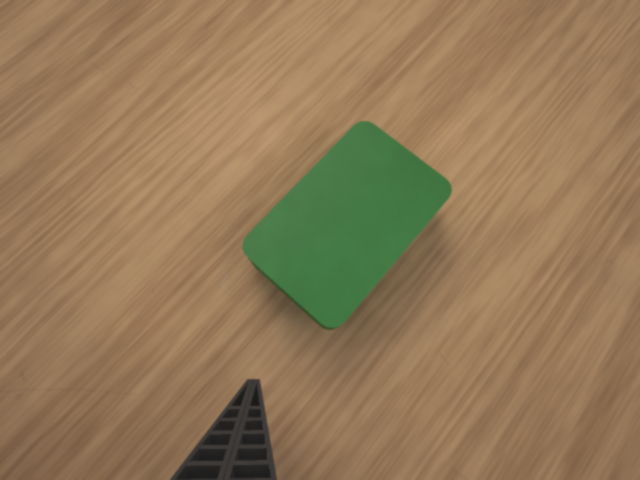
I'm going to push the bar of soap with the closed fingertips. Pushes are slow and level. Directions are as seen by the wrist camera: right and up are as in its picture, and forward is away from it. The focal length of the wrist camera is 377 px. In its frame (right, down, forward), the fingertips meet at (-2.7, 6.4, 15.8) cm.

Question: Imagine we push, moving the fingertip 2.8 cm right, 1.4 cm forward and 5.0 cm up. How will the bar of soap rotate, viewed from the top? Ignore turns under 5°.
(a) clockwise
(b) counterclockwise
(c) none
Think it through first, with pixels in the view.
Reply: The push goes from (254, 392) to (321, 270).
In the view, it goes mostly up.
The center of mass is at (347, 225). Projected to the push's height, it's at (348, 221).
The push's line passes through the center of mass.
Pushing up, through the center of mass, slides it with almost no turn.
Answer: c
